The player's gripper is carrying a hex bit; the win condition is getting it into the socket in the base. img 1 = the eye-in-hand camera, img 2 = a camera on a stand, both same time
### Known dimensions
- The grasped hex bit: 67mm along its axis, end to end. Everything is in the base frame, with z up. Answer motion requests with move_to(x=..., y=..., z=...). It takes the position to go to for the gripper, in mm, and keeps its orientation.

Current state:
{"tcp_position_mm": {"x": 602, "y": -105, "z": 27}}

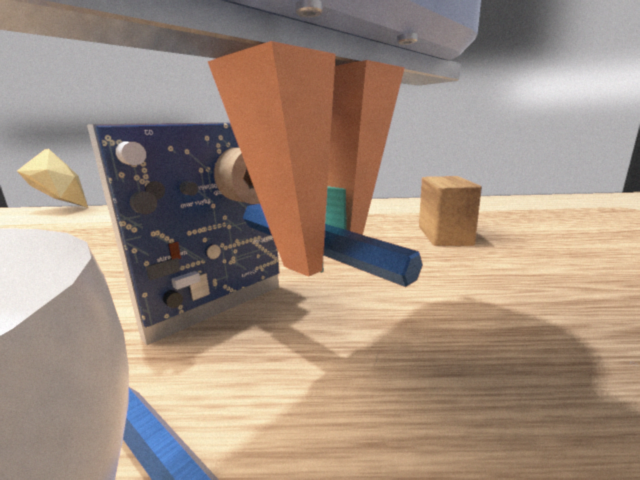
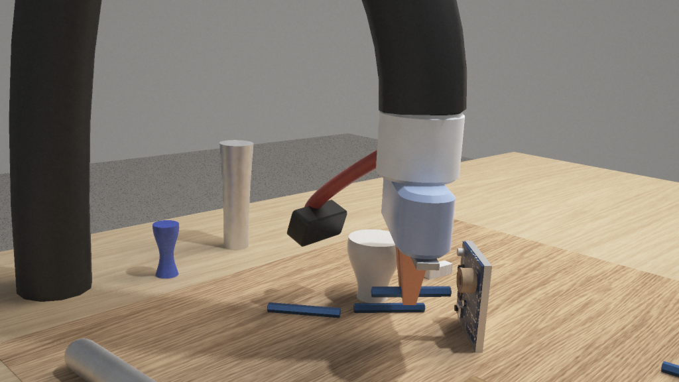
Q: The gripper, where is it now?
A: {"x": 602, "y": -105, "z": 27}
